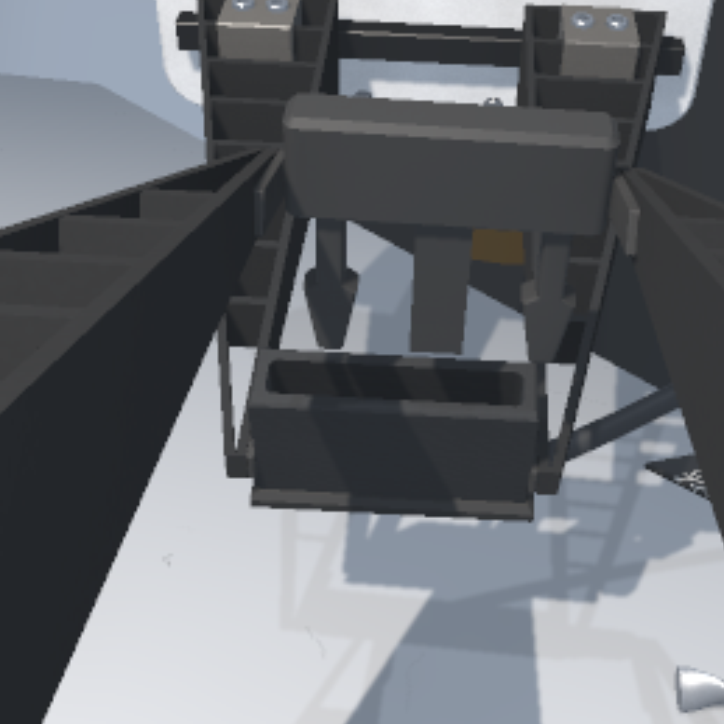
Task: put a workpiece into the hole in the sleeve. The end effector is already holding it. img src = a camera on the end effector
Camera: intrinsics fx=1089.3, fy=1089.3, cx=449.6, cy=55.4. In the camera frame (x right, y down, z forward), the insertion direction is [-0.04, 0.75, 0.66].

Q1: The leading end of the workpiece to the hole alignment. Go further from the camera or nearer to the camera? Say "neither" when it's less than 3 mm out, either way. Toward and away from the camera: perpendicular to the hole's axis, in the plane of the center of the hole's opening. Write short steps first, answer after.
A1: Leading end at [436, 344], hole at [395, 382]
Gap along the axis ≈ 11.5 mm
Pushed straight in, it lands at [433, 389]
Its miss has a component of 6.0 px nearer to the camera
Scale that way ≈ 6.02 px/mm
Offset = 6.0 / 6.02 = 1.0 mm
=> neither
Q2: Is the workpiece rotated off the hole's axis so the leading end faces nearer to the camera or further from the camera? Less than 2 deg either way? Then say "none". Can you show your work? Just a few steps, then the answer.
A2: Leading end at [436, 344]
30 mm back along its center line: [448, 174]
If it were straight, that would be at [443, 202]
The difference has a component of 29.7 px further from the camera
At about 6.05 px/mm, that's 29.7 / 6.05 = 4.9 mm
Its tail end leans asin(4.9 / 30) = 9° that way, so its leading end points nearer to the camera
=> Nearer
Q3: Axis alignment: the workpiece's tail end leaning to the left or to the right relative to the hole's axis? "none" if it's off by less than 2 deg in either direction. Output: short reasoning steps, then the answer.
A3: Leading end at [436, 344]
30 mm back along its center line: [448, 174]
If it were straight, that would be at [443, 202]
The difference has a component of 5.1 px to the right
At about 8.07 px/mm, that's 5.1 / 8.07 = 0.6 mm
Its tail end leans asin(0.6 / 30) = 1° that way, so its leading end points to the left
=> none
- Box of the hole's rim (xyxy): [263, 359, 524, 406]
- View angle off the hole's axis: 32 deg
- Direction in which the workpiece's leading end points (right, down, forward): [-0.06, 0.85, 0.53]
